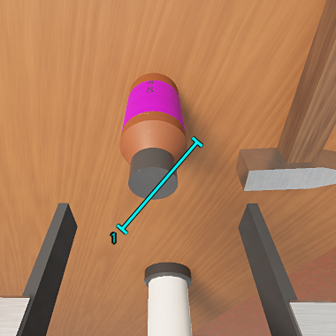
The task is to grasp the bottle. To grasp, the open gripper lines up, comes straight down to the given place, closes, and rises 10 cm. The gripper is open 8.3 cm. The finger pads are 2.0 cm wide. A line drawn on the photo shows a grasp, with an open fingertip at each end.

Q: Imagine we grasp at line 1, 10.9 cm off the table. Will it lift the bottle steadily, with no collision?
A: No
